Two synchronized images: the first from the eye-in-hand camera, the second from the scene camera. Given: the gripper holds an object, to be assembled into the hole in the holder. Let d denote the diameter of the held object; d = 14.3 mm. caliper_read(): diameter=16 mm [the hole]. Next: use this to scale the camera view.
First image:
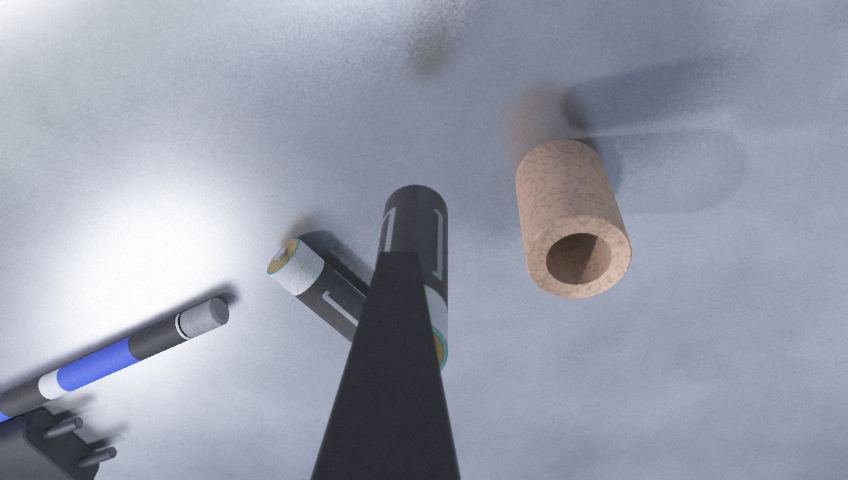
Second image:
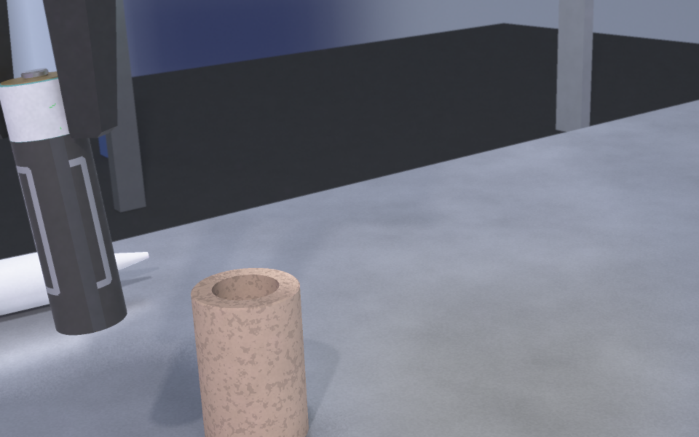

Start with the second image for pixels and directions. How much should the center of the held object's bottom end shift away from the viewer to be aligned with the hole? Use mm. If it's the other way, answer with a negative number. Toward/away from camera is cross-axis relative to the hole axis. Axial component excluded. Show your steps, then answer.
The second image: leading end at (92,322), hole at (245,287)
The first image: leading end at (415,212), hole at (578,259)
Let g be the gap along the axis, d the offset away from the second image's camera, and s the offset to the right in the second image
s ≈ -33.5 mm
In the second image it looks -4.3 mm out along the axis: 0.93 g + 0.37 d + 0.03 s = -4.3
In the first image it looks -32.5 mm across the axis (right is positive): 0.99 d + 0.16 s = -32.5
Solving: g = 7.4 mm, d = -27.4 mm
Answer: +27.4
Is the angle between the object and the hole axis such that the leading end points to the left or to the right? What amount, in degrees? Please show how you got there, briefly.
Leading end at (92,322)
50 mm back along its center line: (35,77)
If it were straight, that would be at (59,76)
The difference has a component of 24.9 px to the left
At about 5.54 px/mm, that's 24.9 / 5.54 = 4.5 mm
Its rear end leans asin(4.5 / 50) = 5° that way, so its leading end points to the right
Answer: right, 5°
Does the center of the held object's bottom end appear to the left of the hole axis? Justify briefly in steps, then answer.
Leading end at (92,322), hole at (245,287)
Gap along the axis ≈ 7.4 mm
Pushed straight in, it lands at (96,355)
Its miss has a component of 154.3 px to the left
Scale that way ≈ 4.6 px/mm
Offset = 154.3 / 4.6 = 33.5 mm
Answer: yes
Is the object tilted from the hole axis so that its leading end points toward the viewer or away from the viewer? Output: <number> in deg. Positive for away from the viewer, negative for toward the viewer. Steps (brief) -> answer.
If it were straight, the object would be seen about 67° from end-on
It's seen about 71° from end-on
Its rear end leans 71 - 67 = 4° away from the viewer, so its leading end points toward the viewer
Answer: -4
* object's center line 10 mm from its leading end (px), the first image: (414,234)
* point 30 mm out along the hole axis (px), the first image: (598,345)
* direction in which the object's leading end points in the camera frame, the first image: [0.03, -0.49, 0.87]
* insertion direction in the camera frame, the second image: [0.04, 0.95, 0.31]
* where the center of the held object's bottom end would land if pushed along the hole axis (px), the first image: (417,195)
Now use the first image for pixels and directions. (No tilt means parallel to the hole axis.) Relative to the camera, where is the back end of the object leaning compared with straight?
Toward the camera
